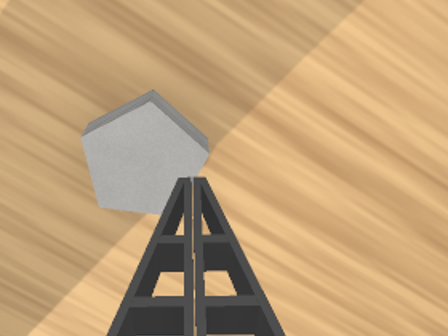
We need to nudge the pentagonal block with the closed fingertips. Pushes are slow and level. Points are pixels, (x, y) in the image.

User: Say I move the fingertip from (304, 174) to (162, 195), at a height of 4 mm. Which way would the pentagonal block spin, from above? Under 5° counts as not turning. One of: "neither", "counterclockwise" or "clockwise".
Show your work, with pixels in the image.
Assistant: In the image, it goes mostly left.
The center of mass is at (144, 156).
The push's line passes below the center of mass.
Pushing left, below the center of mass, turns it clockwise.
Answer: clockwise
